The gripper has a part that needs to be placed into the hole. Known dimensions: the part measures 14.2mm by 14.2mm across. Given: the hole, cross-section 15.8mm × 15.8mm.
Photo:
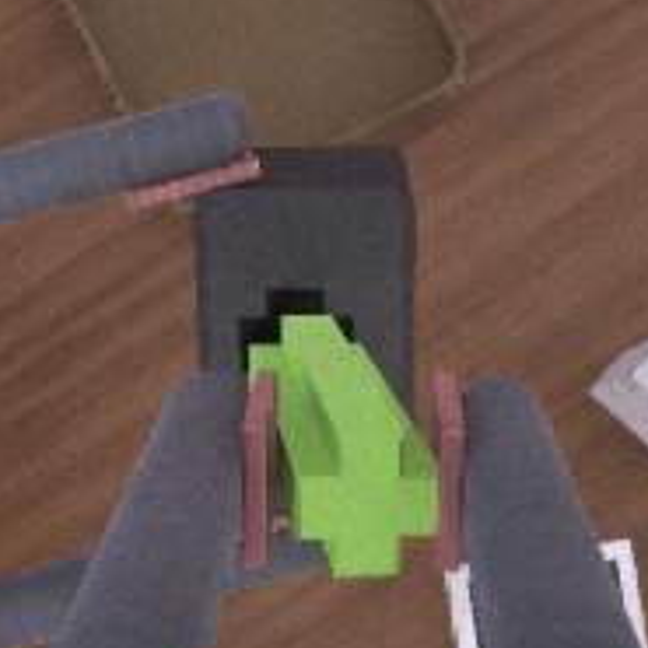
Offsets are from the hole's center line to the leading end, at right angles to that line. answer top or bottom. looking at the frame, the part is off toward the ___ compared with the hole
top
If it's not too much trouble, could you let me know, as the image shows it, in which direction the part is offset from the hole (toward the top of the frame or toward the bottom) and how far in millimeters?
Toward the top of the frame, 1.1 mm
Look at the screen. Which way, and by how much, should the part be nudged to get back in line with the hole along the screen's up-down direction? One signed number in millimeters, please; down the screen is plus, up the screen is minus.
+1.1 mm
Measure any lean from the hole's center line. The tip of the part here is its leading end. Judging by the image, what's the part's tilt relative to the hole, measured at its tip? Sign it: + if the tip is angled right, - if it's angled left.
-9°
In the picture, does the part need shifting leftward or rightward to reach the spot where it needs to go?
It needs shifting leftward.
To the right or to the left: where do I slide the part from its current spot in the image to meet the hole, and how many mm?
To the left, 1.9 mm
